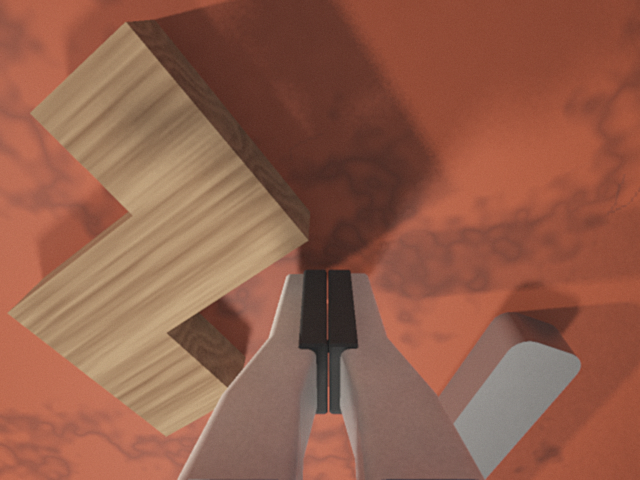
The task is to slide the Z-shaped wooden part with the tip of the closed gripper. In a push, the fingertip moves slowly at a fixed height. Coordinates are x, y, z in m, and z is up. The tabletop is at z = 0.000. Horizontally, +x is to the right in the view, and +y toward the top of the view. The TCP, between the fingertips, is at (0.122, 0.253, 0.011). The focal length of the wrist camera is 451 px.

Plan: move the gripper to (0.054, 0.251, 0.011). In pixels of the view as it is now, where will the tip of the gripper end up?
(71, 307)

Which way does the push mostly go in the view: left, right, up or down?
left

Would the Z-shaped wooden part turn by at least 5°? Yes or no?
Yes

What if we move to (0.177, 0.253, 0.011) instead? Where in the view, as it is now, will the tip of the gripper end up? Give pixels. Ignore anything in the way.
(540, 301)

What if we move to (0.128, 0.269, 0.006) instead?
(353, 237)

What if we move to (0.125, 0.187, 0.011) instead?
(336, 468)

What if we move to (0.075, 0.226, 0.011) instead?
(164, 379)
